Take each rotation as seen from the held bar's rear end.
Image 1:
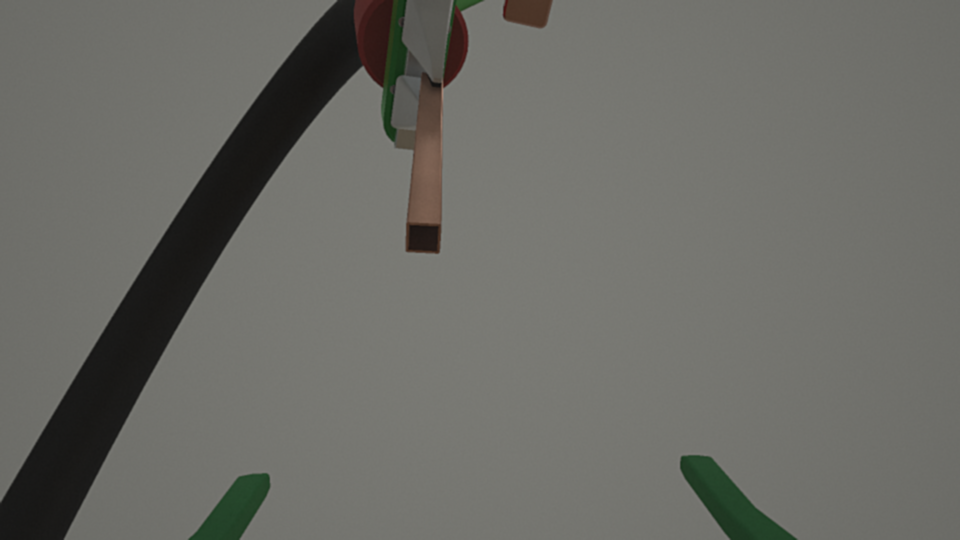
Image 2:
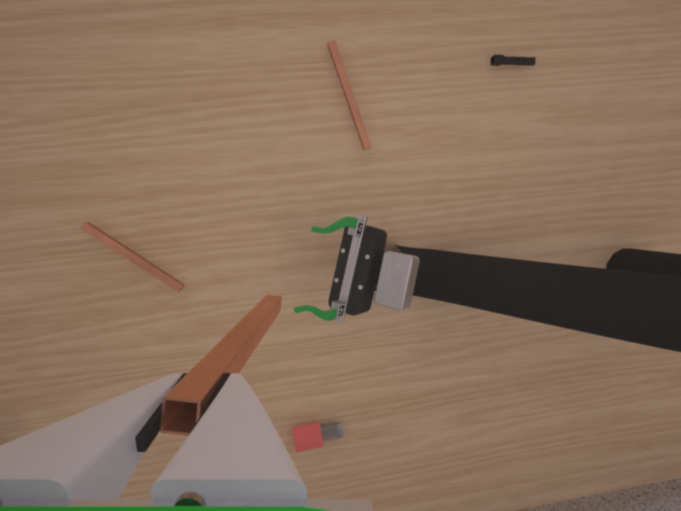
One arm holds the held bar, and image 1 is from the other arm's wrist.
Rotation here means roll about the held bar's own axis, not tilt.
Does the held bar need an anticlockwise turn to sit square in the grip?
Yes

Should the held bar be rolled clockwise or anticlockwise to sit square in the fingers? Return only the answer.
Anticlockwise

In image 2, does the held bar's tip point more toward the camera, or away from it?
Away
